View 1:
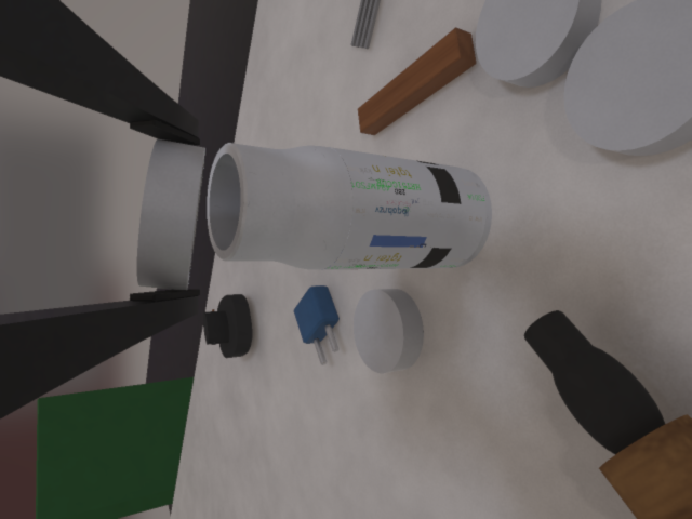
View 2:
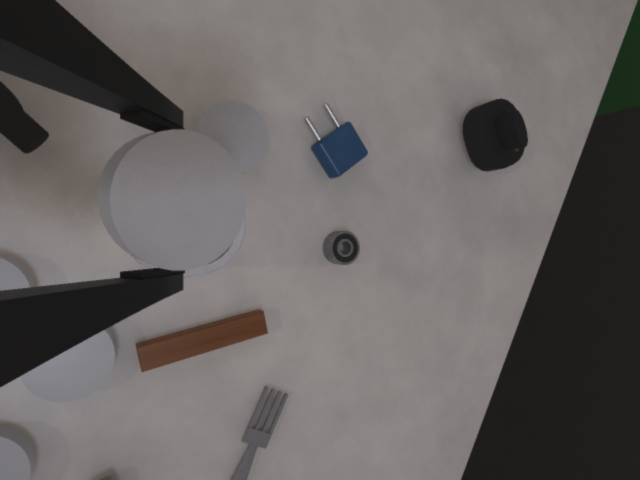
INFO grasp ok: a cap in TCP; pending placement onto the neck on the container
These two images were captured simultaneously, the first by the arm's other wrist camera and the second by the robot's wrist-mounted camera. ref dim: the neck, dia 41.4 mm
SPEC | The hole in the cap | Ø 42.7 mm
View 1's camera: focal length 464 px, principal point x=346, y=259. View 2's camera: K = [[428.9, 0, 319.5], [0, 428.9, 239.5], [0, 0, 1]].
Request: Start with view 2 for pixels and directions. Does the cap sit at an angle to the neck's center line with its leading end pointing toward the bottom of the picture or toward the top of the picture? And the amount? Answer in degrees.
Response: 7 degrees up
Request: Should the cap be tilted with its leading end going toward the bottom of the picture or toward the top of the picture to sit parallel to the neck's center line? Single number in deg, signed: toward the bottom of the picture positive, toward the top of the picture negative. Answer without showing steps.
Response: 7
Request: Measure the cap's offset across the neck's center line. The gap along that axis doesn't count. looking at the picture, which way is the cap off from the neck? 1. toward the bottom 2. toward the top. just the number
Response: 2
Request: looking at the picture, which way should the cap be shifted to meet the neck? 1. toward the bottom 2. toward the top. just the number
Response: 1
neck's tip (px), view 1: x=223, y=202
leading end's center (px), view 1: x=196, y=219
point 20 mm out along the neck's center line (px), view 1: x=163, y=198
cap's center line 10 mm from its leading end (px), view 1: x=163, y=214
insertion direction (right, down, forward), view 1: [0.84, 0.00, 0.55]
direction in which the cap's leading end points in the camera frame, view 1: [0.94, 0.12, 0.31]
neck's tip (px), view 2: x=194, y=222
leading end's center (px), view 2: x=168, y=199
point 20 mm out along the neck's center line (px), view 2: x=204, y=220
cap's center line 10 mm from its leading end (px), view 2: x=180, y=200
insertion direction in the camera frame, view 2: [-0.44, 0.00, 0.90]
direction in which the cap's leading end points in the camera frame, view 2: [-0.65, -0.12, 0.75]
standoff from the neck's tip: 12 mm
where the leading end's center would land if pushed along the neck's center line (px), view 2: x=164, y=202
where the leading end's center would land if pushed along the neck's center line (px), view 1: x=233, y=221
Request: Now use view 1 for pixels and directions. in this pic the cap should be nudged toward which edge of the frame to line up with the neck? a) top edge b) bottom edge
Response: a
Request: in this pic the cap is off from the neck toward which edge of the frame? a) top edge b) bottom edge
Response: b
